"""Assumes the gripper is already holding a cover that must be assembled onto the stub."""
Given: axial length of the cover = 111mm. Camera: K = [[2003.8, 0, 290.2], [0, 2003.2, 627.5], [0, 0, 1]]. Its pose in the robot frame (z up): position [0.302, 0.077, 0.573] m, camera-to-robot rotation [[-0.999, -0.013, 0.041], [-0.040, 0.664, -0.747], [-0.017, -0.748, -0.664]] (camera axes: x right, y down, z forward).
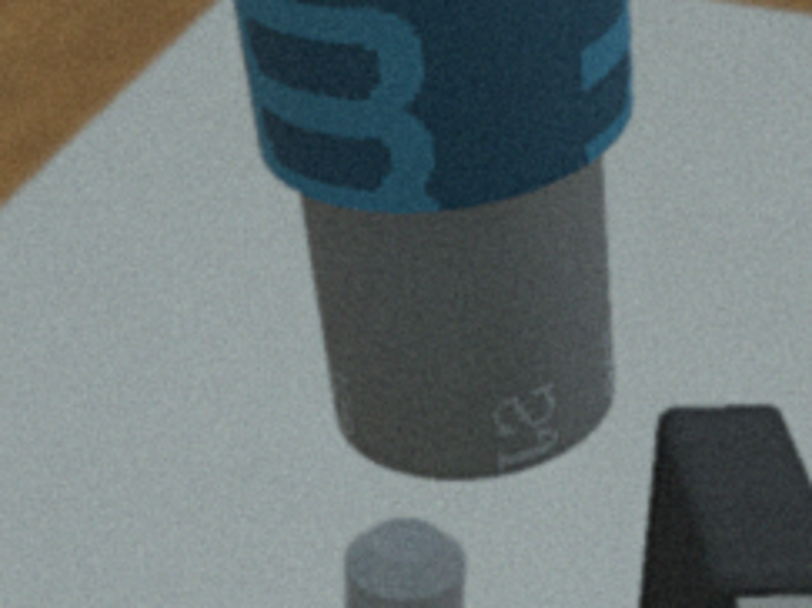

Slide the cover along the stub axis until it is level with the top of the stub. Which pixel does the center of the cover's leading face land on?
(466, 533)

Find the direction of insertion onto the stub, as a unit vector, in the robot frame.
[0.00, 0.00, -1.00]

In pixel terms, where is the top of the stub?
(405, 539)

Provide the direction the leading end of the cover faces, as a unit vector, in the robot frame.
[-0.13, 0.00, -0.99]

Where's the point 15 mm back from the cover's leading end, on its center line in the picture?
(454, 218)

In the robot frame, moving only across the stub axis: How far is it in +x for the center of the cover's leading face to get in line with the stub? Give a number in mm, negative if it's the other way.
+5

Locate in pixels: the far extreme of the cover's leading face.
(475, 321)

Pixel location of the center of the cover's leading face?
(474, 398)

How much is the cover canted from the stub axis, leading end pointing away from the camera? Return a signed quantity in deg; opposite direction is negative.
0

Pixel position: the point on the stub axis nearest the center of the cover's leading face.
(409, 404)

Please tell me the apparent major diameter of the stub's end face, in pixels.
72

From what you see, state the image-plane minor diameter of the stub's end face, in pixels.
45

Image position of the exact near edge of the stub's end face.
(404, 562)

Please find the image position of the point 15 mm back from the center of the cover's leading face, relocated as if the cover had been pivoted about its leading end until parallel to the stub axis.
(483, 217)

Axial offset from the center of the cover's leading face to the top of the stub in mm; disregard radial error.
13 mm

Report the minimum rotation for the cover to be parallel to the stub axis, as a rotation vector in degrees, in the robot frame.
[0, -8, 0]

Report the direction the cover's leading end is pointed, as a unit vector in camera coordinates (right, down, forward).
[0.15, 0.75, 0.65]
